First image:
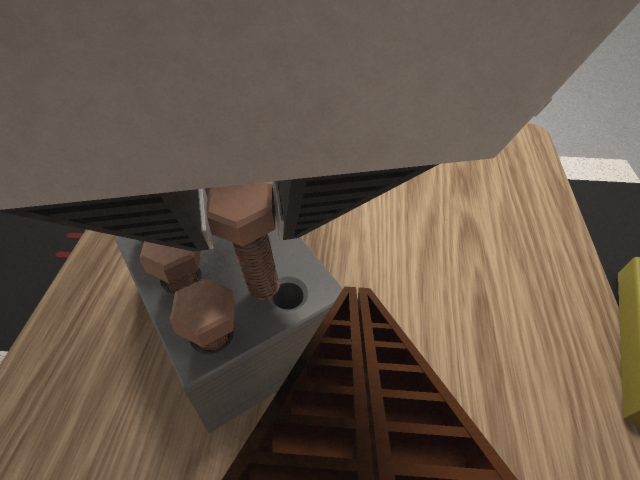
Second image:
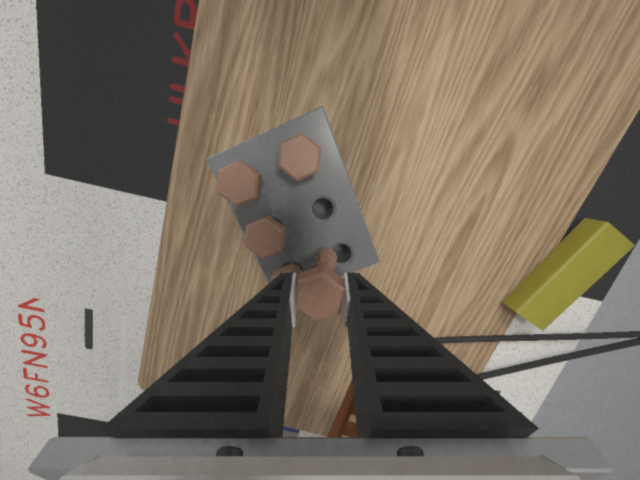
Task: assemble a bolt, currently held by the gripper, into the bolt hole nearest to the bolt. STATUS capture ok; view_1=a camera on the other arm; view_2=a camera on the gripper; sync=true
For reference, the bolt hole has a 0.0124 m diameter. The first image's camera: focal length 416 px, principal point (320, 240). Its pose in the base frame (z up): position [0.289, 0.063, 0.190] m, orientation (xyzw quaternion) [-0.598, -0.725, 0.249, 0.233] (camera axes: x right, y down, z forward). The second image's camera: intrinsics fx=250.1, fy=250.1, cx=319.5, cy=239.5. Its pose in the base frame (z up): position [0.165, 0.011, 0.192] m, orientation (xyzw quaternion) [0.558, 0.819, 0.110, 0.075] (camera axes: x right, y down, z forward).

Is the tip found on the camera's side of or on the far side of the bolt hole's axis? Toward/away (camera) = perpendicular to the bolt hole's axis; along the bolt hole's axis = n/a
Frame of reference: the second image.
camera's side
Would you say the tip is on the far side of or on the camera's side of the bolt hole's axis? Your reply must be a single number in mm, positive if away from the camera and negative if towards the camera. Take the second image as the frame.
-1.9
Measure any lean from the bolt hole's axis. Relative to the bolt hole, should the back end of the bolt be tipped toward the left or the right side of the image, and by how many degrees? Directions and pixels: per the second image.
Toward the right side, 5 degrees
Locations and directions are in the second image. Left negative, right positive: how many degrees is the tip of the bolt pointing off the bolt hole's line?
5°
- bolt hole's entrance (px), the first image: (287, 293)
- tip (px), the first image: (263, 286)
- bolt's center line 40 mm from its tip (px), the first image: (243, 215)
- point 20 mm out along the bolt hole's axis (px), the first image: (286, 262)
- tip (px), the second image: (326, 257)
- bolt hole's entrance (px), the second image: (341, 254)
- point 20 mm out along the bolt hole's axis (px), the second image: (344, 267)
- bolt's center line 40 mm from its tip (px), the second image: (320, 289)
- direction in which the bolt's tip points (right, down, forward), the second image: [0.09, -0.27, 0.96]
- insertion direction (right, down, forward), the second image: [0.00, -0.26, 0.96]
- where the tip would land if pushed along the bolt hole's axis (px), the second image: (326, 253)
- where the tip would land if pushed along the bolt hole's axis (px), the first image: (264, 295)
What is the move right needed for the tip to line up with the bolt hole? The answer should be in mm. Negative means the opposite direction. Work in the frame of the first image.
8.8
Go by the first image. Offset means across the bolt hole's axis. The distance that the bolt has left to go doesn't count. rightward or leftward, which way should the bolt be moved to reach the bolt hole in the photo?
rightward
